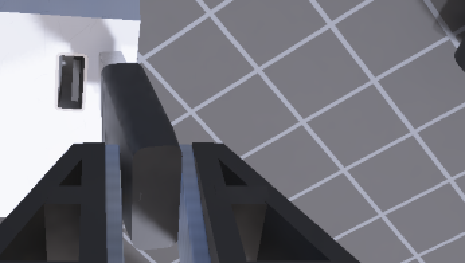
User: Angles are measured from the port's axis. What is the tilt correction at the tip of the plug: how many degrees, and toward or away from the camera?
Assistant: 8° toward the camera
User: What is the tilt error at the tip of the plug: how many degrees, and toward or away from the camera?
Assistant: 8° away from the camera
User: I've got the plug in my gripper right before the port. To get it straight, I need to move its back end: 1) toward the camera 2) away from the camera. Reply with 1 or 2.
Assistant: 2
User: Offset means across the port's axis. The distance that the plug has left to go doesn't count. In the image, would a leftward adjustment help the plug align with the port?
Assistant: Yes
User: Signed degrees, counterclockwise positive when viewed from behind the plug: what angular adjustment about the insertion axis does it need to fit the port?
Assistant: -3
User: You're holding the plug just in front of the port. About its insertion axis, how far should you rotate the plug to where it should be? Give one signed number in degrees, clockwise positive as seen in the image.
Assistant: +3°
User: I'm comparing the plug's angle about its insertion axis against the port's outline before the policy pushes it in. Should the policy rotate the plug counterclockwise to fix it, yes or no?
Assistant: No.
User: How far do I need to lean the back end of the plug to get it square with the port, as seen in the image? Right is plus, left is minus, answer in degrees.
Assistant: -10°
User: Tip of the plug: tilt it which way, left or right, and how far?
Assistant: 10° to the right
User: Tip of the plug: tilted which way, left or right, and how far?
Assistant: 10° to the left
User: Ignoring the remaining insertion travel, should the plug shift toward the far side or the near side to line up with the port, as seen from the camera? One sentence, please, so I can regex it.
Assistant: It should shift toward the far side.
